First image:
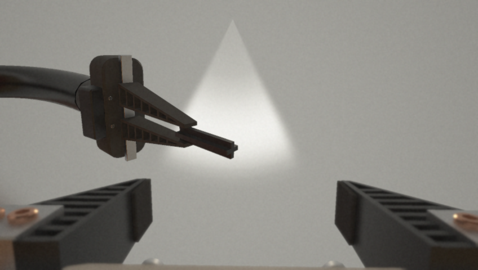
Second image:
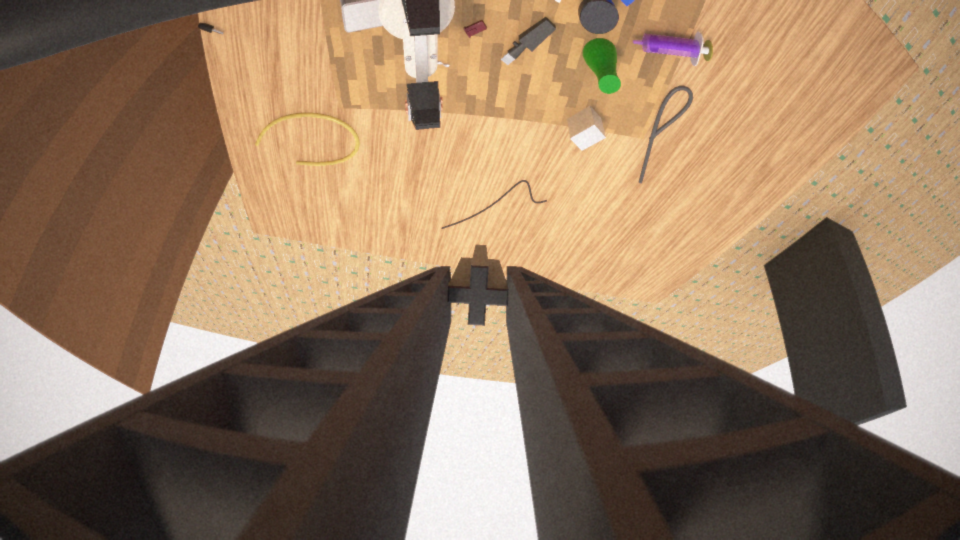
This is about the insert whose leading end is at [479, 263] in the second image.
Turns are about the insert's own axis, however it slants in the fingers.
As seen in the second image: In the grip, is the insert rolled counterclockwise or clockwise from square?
Clockwise
